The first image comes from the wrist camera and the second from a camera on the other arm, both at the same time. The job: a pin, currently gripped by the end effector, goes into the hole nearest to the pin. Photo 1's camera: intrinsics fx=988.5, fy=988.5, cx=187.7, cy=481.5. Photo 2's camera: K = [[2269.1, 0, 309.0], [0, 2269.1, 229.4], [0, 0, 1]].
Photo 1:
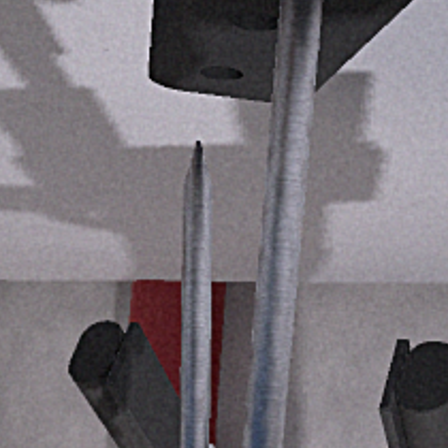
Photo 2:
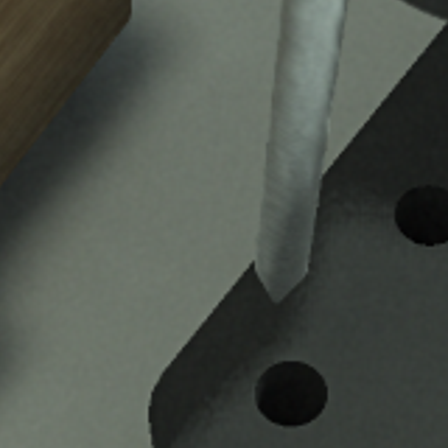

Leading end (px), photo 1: [198, 141]
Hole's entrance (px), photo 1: [221, 73]
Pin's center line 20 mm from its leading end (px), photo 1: [196, 304]
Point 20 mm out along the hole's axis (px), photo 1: [208, 235]
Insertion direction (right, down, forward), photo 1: [0.08, -0.99, -0.10]
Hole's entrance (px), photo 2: [291, 393]
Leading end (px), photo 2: [276, 299]
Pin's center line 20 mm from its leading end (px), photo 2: [294, 159]
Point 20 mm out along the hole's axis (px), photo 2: [291, 261]
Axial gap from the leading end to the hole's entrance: 9.0 mm
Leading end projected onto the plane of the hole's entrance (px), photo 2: [277, 356]
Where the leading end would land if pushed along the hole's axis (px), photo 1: [204, 66]
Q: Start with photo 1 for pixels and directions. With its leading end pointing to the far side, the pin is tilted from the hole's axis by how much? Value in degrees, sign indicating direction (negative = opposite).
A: 0
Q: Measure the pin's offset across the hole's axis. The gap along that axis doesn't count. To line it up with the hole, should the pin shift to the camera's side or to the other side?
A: the other side
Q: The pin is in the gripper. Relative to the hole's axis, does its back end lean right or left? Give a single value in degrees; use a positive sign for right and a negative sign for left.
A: 4
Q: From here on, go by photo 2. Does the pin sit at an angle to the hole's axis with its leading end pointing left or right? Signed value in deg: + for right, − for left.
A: -4
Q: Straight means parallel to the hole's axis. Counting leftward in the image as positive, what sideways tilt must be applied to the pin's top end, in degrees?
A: 4°
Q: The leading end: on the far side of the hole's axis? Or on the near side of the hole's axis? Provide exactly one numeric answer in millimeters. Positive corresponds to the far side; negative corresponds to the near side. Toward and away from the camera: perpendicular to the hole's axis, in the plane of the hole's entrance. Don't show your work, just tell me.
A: 3.0
